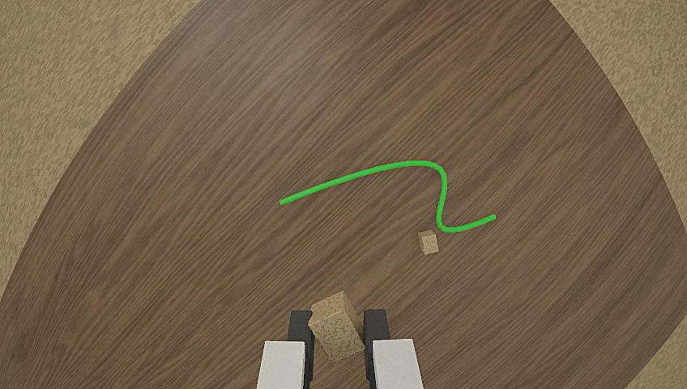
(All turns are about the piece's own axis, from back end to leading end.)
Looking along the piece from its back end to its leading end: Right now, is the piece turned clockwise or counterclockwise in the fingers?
Counterclockwise

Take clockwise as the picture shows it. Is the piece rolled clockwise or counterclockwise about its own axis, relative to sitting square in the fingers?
Counterclockwise

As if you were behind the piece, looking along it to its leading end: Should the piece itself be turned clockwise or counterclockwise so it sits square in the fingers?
Clockwise

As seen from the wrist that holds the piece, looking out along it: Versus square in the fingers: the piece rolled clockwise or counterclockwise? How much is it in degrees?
26° counterclockwise
